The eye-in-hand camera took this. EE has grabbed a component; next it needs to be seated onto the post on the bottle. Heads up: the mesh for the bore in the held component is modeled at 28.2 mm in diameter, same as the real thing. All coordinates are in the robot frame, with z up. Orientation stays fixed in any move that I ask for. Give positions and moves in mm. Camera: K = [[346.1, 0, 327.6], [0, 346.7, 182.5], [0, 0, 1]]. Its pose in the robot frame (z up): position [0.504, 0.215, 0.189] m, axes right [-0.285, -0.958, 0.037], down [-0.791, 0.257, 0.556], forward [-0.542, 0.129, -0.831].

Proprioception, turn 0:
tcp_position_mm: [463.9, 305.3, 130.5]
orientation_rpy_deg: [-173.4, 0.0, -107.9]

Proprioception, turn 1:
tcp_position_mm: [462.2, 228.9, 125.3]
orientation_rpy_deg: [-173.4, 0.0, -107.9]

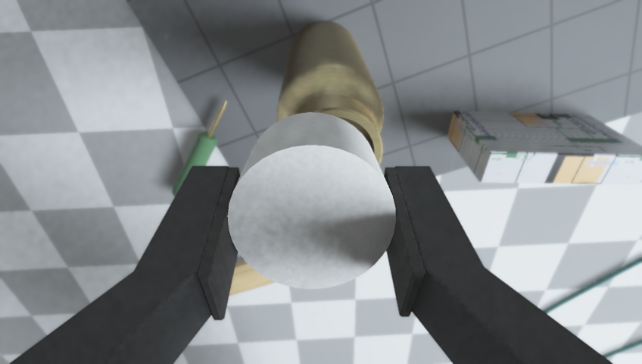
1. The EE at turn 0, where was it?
[463.9, 305.3, 130.5]
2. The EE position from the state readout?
[462.2, 228.9, 125.3]
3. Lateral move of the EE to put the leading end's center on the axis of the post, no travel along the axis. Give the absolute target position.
[458.9, 223.8, 125.3]
